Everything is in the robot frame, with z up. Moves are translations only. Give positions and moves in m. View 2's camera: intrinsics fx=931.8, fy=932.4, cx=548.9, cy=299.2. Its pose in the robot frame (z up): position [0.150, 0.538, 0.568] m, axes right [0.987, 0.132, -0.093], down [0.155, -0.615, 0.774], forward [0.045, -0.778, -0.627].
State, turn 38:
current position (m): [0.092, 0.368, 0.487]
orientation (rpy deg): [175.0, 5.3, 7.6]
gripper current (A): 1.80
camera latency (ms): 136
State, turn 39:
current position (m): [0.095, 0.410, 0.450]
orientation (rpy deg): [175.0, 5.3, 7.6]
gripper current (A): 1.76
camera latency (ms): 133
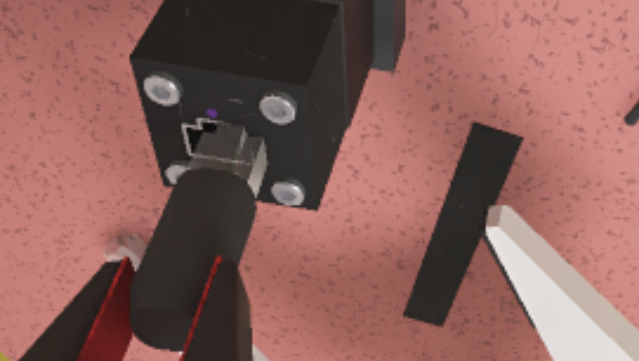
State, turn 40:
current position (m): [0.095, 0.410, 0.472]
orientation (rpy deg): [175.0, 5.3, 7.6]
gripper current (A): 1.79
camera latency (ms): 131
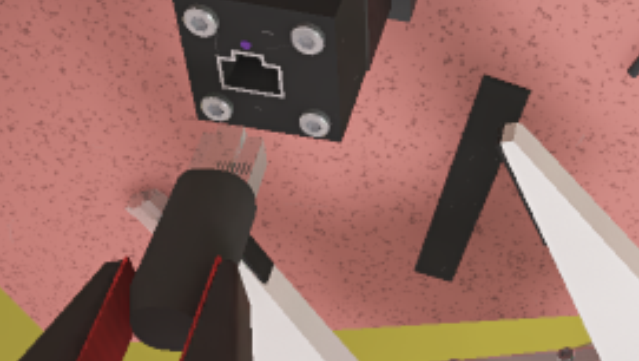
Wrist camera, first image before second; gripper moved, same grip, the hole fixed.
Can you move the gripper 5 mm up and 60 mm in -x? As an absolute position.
[0.035, 0.410, 0.477]

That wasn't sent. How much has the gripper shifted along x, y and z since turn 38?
[0.003, 0.042, -0.015]
